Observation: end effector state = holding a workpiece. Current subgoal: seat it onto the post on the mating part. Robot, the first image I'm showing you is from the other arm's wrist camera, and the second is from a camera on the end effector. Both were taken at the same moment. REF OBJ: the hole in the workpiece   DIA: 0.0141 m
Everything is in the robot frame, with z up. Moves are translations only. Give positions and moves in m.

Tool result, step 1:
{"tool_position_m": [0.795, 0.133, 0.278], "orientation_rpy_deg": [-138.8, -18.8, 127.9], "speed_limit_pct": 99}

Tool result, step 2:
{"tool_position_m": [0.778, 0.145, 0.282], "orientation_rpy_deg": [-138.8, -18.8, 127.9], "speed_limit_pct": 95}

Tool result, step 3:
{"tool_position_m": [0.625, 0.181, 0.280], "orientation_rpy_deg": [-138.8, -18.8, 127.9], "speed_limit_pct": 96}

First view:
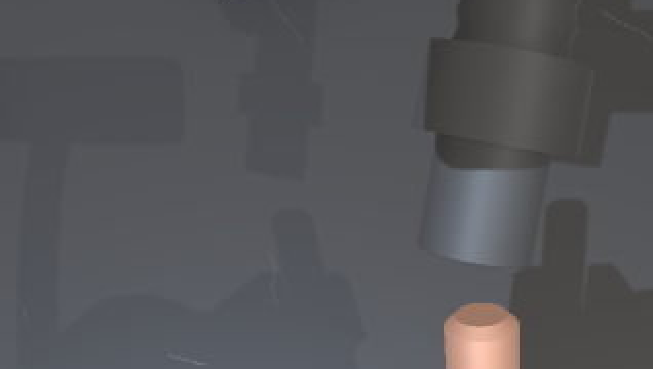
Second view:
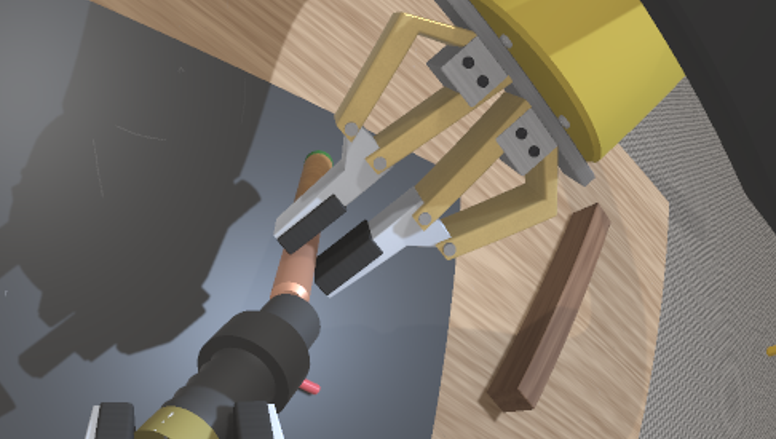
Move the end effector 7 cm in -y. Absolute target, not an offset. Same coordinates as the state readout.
[0.625, 0.111, 0.280]
